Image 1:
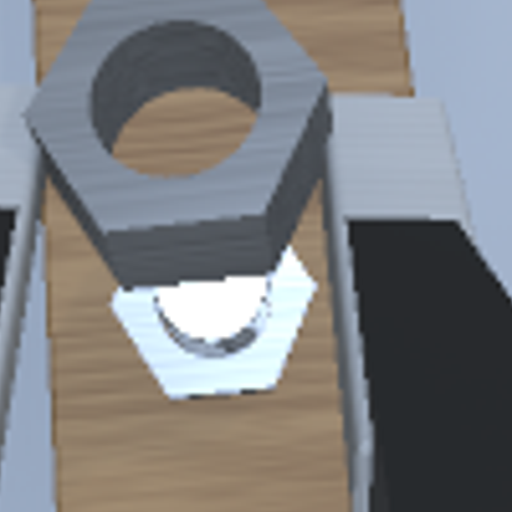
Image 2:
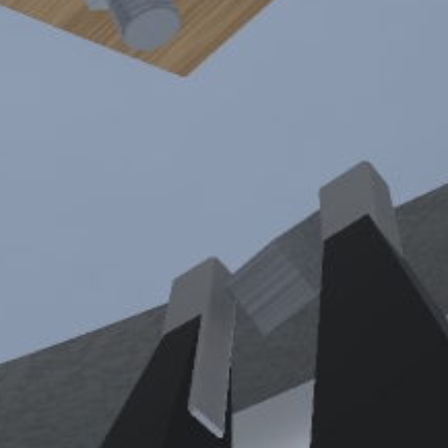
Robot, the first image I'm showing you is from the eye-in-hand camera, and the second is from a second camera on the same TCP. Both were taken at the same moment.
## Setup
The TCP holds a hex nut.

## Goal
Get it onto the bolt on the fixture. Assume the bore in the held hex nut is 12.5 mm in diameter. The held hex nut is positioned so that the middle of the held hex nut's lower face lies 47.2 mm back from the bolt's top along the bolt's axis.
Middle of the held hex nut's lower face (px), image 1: (191, 162)
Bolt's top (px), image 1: (210, 281)
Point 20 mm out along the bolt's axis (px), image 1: (205, 258)
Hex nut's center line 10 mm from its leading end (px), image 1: (175, 97)
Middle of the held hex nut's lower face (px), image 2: (271, 249)
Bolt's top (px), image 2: (152, 31)
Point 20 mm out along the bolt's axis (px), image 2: (192, 115)
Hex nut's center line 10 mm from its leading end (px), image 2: (310, 297)
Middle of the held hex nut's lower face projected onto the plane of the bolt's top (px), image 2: (167, 37)
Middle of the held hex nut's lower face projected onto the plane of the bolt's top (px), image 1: (206, 238)
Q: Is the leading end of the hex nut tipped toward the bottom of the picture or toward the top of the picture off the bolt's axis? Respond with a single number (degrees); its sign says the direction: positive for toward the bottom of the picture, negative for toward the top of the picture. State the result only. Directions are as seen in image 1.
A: 18
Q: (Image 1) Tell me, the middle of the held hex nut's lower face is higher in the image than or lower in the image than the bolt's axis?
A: Higher
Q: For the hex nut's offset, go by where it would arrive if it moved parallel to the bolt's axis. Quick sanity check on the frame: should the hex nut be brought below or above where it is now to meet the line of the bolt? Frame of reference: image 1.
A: Below
